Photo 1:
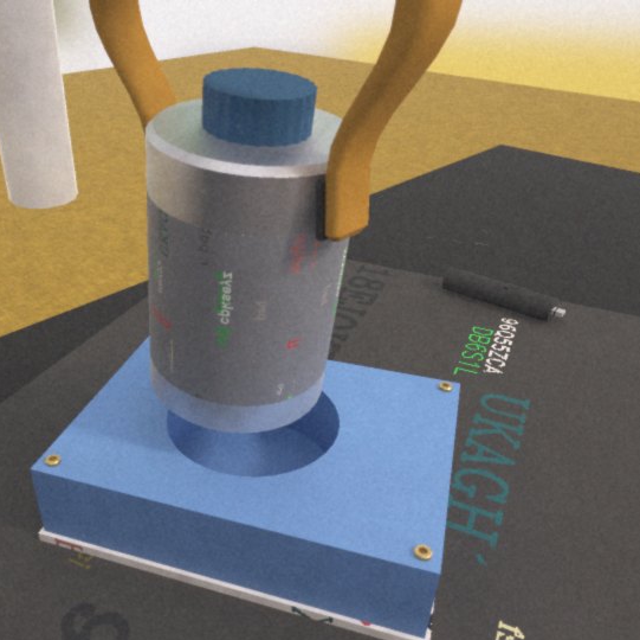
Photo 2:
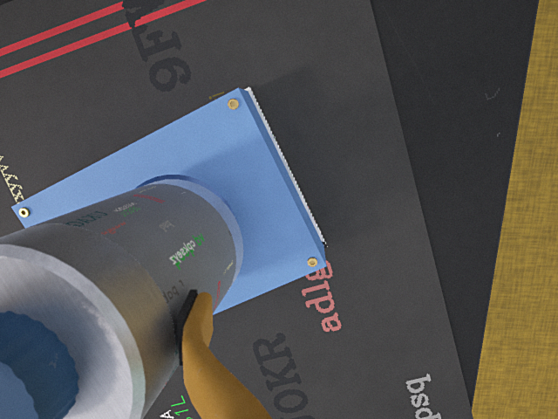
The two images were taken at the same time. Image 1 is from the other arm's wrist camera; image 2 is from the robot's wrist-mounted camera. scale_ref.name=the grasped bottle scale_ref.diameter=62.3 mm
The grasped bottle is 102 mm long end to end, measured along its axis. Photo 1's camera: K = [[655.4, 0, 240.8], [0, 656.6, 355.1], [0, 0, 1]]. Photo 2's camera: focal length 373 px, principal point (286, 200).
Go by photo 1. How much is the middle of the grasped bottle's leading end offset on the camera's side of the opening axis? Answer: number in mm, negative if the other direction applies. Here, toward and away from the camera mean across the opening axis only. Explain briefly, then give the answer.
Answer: Photo 1: leading end at (236, 377), opening at (252, 417)
Photo 2: leading end at (180, 243), opening at (178, 235)
Let g be the gap along the axis, d the offset away from photo 1's camera, and s the offset to the right in photo 1
s ≈ -6.1 mm
In photo 1 it looks 14.3 mm out along the axis: 0.79 g + 0.61 d + 0.01 s = 14.3
In photo 2 it looks 3.4 mm across the axis (down is positive): 1.0 d + 0.01 s = 3.4
Solving: g = 15.5 mm, d = 3.5 mm
Final answer: -3.5
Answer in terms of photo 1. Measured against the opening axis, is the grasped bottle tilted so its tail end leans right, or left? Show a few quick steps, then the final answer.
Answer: Leading end at (236, 377)
50 mm back along its center line: (246, 255)
If it were straight, that would be at (235, 249)
The difference has a component of 11.0 px right
At about 3.11 px/mm, that's 11.0 / 3.11 = 3.5 mm
Its tail end leans asin(3.5 / 50) = 4° that way, so its leading end points left
Final answer: Right
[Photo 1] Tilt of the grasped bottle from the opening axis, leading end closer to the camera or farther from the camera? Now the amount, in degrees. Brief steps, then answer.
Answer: If it were straight, the grasped bottle would be seen about 56° from end-on
It's seen about 51° from end-on
Its tail end leans 56 - 51 = 5° closer to the camera, so its leading end points farther from the camera
Final answer: Farther, 5°
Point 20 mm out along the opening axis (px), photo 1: (253, 372)
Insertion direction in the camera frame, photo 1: [0.00, 0.84, 0.54]
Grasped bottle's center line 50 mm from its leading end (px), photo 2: (119, 291)
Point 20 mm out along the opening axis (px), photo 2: (163, 250)
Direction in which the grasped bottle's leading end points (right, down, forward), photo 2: [0.16, -0.23, 0.96]
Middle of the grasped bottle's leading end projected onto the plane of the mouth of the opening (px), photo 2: (190, 232)
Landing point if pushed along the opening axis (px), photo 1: (236, 411)
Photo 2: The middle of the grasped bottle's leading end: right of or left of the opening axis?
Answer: Right
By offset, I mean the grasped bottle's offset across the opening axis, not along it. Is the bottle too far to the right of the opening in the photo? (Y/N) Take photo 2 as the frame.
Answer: Y
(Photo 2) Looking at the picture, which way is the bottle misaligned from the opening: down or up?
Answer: Up
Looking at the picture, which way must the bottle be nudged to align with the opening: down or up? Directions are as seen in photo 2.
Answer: Down
